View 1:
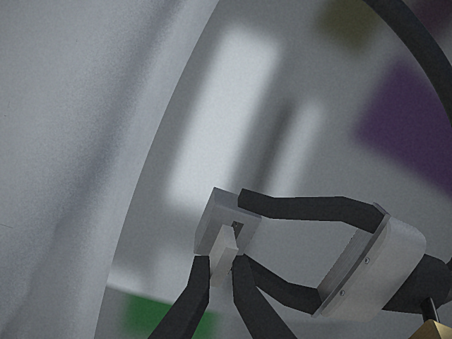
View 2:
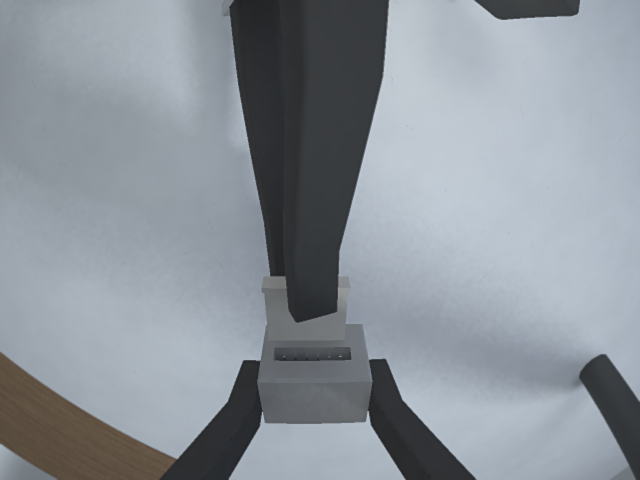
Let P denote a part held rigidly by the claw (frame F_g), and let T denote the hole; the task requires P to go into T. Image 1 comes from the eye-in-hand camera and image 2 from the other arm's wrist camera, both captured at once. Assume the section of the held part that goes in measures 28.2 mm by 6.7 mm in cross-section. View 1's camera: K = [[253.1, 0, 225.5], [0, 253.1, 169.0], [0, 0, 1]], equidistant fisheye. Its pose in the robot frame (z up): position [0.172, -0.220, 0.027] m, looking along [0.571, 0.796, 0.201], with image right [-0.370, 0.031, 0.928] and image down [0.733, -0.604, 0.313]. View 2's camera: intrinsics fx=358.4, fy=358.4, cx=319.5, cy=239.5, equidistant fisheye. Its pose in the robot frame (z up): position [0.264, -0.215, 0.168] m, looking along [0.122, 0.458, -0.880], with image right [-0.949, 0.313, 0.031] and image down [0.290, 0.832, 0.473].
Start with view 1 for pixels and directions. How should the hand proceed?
Move the part 6.8 mm to the right and 0.9 mm away from the viewer. Then guide it straight in.
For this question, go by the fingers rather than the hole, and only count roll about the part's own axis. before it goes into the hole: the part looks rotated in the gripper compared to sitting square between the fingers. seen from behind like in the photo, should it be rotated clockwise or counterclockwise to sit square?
counterclockwise
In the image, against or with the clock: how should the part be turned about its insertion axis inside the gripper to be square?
against the clock
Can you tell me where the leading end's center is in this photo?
(219, 243)
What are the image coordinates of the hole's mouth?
(230, 240)
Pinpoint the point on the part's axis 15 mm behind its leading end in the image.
(221, 258)
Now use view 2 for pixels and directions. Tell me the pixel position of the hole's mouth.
(312, 354)
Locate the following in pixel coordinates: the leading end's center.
(306, 335)
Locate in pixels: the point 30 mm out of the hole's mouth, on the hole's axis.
(311, 287)
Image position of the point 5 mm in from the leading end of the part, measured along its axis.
(306, 325)
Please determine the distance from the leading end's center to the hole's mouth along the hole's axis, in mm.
3.8
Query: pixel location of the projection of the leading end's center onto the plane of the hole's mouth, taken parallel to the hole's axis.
(306, 342)
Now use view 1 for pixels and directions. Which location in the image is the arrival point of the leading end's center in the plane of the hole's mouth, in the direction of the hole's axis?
(219, 239)
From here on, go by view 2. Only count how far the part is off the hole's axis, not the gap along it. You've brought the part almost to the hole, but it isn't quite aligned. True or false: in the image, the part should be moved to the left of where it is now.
False
